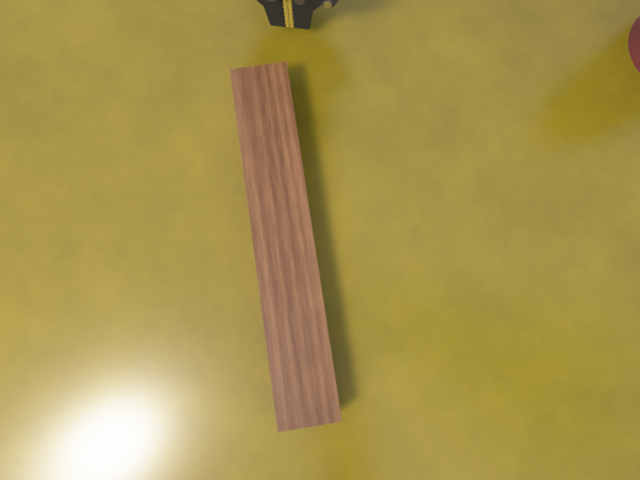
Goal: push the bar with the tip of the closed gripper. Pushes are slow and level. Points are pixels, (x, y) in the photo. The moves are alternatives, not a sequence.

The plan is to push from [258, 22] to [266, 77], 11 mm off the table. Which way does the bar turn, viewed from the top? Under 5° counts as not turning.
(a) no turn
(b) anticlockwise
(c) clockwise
a

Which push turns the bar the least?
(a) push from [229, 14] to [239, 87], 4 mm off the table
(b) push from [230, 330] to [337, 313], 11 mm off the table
(a)

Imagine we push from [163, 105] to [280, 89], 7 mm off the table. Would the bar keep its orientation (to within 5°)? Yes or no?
No

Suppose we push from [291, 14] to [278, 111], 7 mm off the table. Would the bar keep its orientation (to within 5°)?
Yes.

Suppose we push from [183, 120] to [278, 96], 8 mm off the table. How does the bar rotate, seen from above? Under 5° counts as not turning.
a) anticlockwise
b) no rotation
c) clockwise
c

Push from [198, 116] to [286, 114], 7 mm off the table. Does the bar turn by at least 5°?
Yes

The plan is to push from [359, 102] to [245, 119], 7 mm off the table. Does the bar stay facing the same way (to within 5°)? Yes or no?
No

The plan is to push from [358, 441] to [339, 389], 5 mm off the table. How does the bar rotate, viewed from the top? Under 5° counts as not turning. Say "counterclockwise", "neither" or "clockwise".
neither

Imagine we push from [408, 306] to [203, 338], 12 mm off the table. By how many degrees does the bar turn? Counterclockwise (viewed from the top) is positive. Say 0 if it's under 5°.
-41

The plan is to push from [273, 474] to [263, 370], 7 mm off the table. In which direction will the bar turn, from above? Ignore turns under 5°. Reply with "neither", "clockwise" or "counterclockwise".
neither
